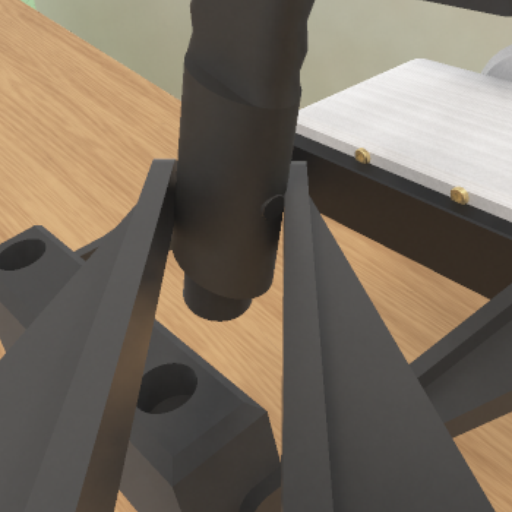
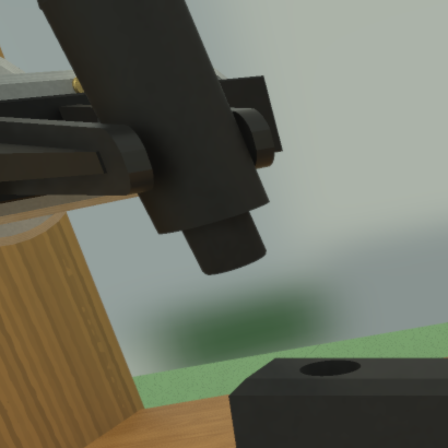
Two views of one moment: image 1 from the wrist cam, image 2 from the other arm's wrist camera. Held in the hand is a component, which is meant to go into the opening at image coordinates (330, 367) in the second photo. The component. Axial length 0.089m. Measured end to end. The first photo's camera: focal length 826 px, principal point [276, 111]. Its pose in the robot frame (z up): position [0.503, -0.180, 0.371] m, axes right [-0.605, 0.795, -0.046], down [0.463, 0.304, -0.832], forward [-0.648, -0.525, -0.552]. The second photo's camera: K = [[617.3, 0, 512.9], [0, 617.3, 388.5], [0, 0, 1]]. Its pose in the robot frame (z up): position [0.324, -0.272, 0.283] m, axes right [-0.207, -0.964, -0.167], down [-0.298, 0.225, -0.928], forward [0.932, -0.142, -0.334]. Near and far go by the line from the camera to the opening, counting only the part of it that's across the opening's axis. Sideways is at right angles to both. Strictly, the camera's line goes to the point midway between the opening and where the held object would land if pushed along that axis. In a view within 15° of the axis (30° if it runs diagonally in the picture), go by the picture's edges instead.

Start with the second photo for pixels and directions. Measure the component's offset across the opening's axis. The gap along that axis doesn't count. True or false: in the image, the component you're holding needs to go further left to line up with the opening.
False

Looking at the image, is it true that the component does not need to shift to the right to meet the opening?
No

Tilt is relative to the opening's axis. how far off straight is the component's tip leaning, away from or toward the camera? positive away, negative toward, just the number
+6°

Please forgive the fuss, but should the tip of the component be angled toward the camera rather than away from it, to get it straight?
Yes

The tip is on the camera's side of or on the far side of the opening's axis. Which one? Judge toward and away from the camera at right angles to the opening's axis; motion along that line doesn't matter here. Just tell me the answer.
camera's side

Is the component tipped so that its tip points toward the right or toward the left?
Its tip points toward the right.

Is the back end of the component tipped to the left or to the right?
left

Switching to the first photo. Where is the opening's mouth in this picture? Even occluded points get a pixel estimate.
[165, 387]

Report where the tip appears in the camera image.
[217, 297]

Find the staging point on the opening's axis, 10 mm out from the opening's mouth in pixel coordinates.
[150, 344]

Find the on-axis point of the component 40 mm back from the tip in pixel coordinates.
[241, 73]

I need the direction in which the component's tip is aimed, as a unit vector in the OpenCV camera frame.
[-0.12, 0.85, 0.51]

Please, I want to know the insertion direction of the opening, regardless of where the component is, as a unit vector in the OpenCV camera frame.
[0.18, 0.87, 0.45]

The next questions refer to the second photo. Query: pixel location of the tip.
[236, 263]

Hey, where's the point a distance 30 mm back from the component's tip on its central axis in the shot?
[145, 70]

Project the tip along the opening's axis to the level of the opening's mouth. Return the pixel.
[251, 380]

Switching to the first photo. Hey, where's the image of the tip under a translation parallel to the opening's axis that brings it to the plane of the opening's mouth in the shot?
[244, 392]

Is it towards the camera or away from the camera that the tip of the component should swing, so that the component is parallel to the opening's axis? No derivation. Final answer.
towards

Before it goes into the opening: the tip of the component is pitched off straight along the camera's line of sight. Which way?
Away from the lens
